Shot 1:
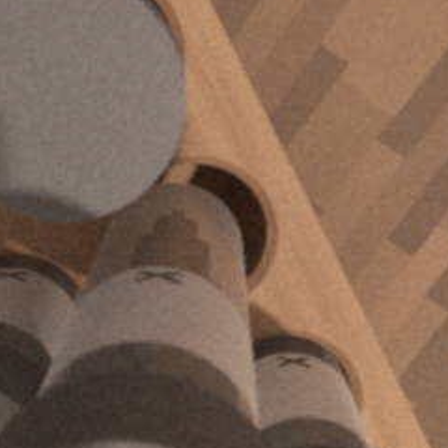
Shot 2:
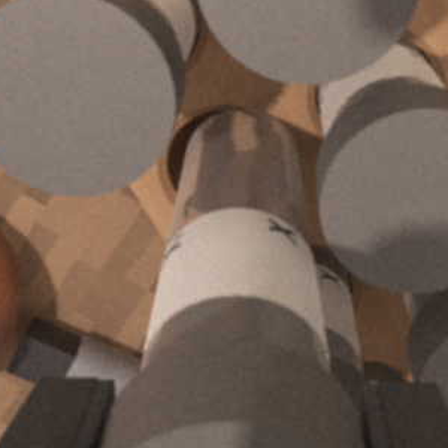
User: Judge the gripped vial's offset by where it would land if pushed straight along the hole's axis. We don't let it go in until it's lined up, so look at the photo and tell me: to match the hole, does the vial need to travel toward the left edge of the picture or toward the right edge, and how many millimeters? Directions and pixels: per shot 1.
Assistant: Toward the right edge, 4.4 mm
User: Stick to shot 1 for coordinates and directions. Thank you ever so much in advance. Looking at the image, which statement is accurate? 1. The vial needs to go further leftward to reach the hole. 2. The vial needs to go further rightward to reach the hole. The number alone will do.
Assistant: 2
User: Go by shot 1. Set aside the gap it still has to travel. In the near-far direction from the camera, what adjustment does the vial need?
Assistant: Move it nearer the camera.
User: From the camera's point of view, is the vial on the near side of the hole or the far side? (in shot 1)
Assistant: The far side.
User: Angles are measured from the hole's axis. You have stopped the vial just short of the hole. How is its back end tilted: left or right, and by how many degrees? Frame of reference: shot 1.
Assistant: Left, 2°
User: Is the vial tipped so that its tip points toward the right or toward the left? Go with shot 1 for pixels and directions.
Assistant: Its tip points toward the right.
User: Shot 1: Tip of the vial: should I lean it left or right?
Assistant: Left.
